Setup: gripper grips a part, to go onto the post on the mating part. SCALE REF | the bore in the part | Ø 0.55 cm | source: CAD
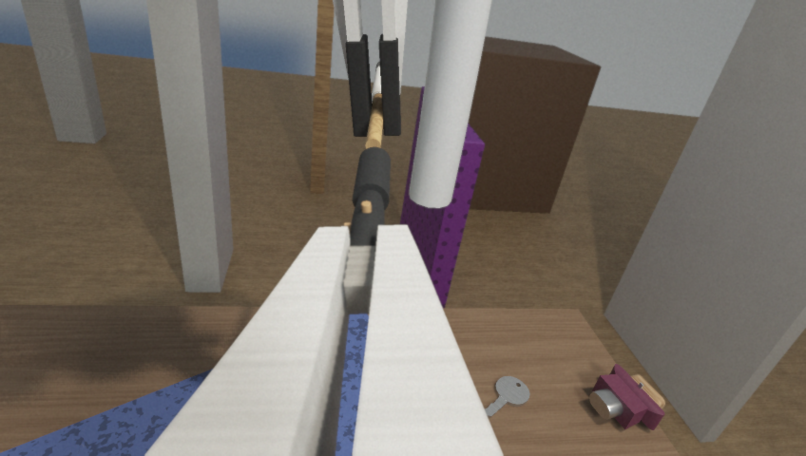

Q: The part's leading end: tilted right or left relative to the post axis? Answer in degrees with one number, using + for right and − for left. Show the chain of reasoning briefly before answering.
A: Leading end at (374, 161)
50 mm back along its center line: (364, 258)
If it were straight, that would be at (364, 258)
The difference has a component of 0.0 px left
At about 4.56 px/mm, that's 0.0 / 4.56 = 0.0 mm
Its rear end leans asin(0.0 / 50) = 0° that way
Answer: 0
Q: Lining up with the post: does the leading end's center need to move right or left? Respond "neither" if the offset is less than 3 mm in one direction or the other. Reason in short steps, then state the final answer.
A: Leading end at (374, 161), post at (373, 146)
Gap along the axis ≈ 11.7 mm
Pushed straight on, it lands at (376, 146)
Its miss has a component of 3.4 px right
Scale that way ≈ 3.01 px/mm
Offset = 3.4 / 3.01 = 1.1 mm
Answer: neither
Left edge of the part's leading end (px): (359, 159)
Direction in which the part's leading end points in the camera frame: [0.00, -0.55, 0.83]
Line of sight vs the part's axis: 25 deg
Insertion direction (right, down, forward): [0.00, -0.55, 0.83]
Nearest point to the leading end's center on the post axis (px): (371, 161)
